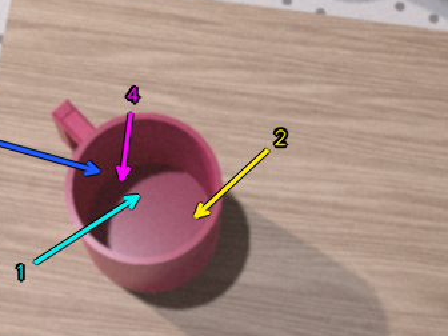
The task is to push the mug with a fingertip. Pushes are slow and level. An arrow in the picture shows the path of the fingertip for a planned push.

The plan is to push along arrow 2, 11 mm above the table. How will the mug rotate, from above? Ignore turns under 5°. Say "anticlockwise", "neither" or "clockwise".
clockwise
